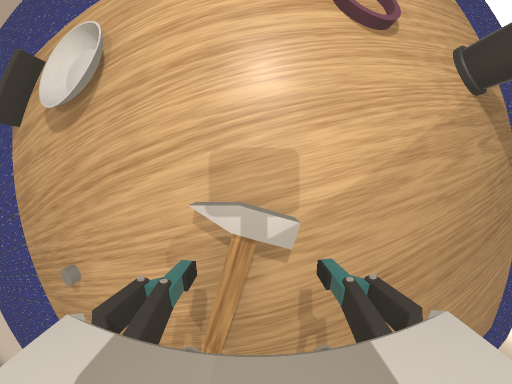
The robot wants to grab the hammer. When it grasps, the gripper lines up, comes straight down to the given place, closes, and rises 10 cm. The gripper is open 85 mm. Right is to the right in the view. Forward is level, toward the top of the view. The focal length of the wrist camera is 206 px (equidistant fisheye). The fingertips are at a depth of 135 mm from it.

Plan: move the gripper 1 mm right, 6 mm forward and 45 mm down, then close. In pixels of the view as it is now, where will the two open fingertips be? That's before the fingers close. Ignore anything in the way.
(210, 241) and (304, 240)

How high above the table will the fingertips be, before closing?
10 mm

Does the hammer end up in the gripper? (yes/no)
yes

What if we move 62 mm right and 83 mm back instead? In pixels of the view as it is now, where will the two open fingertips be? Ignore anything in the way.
(278, 350) and (367, 336)
